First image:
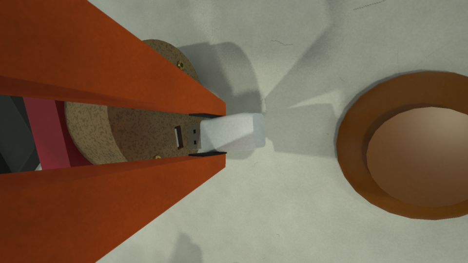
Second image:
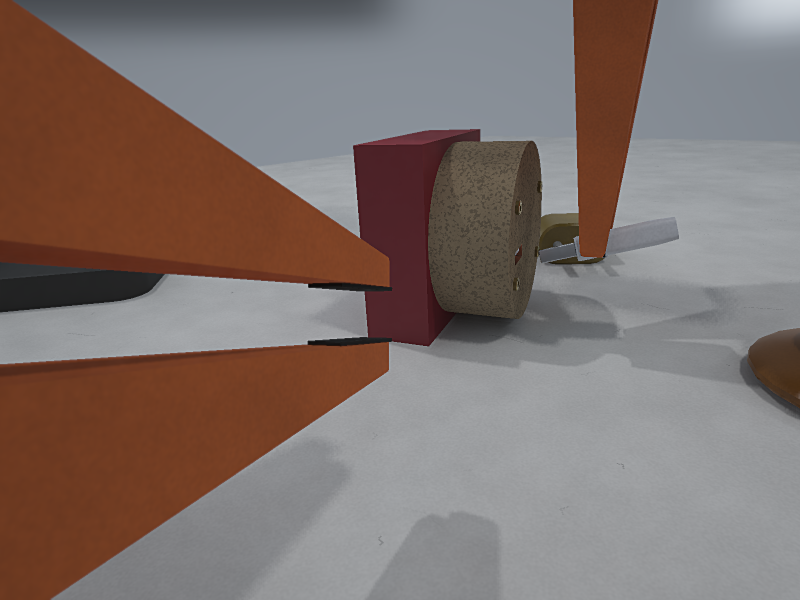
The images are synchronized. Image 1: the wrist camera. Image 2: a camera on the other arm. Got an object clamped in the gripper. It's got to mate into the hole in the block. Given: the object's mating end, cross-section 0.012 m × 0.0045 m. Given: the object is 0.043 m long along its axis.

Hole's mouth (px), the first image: [179, 137]
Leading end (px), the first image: [191, 137]
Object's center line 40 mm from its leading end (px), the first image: [253, 130]
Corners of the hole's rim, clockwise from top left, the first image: [174, 126], [180, 125], [183, 147], [177, 150]
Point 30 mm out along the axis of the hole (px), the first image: [229, 137]
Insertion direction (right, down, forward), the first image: [-0.89, 0.00, 0.45]
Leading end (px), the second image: [540, 256]
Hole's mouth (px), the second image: [518, 254]
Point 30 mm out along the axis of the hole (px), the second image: [607, 260]
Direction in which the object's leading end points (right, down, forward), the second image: [-0.93, 0.18, 0.33]
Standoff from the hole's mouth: 7.9 mm
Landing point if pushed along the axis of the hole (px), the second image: [518, 255]
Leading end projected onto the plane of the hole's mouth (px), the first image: [179, 137]
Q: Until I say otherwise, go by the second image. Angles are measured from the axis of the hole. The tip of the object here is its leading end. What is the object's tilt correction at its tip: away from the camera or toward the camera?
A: The tip needs 4° away from the camera.
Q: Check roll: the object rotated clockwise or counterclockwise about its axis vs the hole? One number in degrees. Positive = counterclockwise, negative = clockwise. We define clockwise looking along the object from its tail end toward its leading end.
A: -13
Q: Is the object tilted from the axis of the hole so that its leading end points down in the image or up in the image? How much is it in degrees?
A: Down, 16 degrees
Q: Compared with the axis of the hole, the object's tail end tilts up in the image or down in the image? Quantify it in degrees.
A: Up, 16 degrees
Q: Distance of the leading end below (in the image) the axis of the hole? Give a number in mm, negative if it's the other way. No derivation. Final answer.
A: 0.1
